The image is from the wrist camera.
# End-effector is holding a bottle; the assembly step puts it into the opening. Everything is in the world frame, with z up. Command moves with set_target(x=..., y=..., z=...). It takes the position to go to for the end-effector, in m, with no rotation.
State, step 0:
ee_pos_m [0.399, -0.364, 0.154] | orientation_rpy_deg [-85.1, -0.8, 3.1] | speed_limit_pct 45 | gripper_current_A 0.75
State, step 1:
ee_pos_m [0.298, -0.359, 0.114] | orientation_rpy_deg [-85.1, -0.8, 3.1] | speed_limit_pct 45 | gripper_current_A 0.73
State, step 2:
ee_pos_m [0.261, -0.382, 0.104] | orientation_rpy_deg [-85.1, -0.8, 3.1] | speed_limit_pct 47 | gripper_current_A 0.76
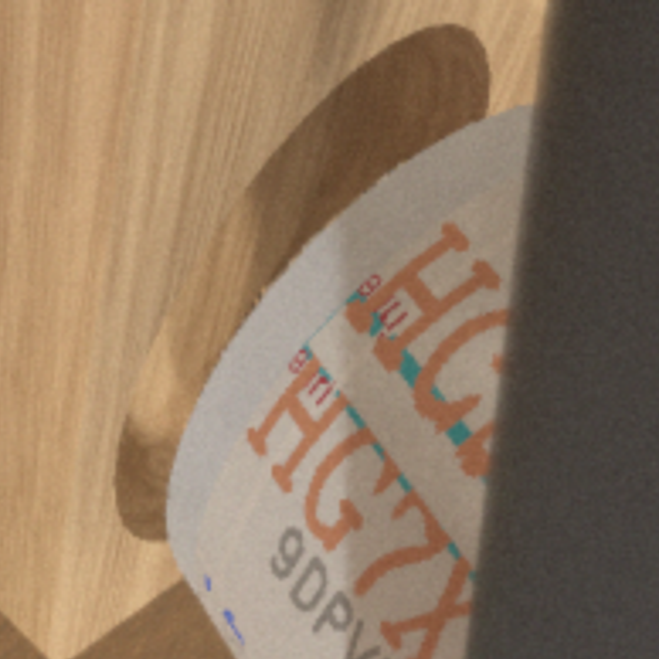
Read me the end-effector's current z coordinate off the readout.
0.104 m
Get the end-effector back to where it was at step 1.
set_target(x=0.298, y=-0.359, z=0.114)
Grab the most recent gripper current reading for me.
0.76 A
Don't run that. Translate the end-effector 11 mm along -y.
set_target(x=0.261, y=-0.393, z=0.104)
